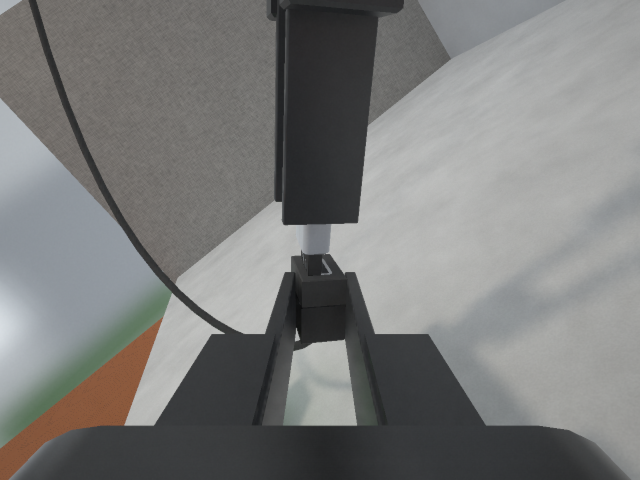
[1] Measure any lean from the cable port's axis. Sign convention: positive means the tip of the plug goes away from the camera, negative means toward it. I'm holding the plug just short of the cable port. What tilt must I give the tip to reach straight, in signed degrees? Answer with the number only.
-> -6

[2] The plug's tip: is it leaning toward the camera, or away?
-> away

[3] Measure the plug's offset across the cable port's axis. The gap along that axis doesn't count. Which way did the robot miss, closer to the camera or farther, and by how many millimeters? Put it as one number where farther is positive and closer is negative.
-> -2.8 mm

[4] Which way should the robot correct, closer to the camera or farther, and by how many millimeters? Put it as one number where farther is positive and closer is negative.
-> +2.8 mm

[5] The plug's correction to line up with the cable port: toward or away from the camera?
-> Away

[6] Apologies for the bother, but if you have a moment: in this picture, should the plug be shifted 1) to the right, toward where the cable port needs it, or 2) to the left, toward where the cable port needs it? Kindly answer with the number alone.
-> 1
